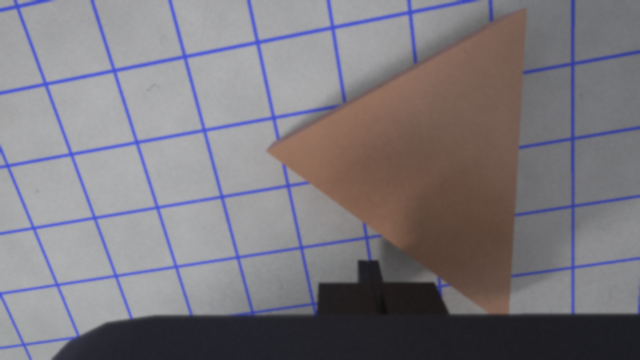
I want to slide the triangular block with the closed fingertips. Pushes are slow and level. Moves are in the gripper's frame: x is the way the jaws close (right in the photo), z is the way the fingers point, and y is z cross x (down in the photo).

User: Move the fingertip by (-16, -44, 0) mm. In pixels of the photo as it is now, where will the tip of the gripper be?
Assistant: (310, 146)

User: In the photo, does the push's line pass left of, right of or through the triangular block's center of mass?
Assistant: Left of it

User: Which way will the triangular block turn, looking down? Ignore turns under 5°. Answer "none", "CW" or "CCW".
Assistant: CW

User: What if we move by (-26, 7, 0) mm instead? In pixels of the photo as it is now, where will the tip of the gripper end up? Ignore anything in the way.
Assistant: (286, 303)
